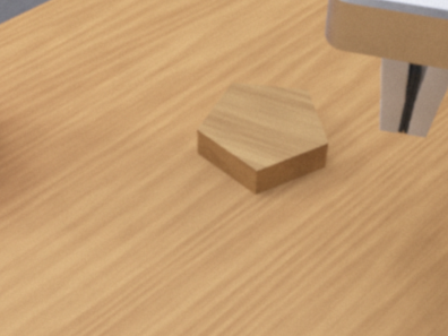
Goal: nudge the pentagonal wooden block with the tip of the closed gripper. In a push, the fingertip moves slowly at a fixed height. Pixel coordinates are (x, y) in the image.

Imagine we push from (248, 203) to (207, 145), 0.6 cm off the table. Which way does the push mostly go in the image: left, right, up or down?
up

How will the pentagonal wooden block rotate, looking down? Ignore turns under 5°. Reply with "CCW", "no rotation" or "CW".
CW
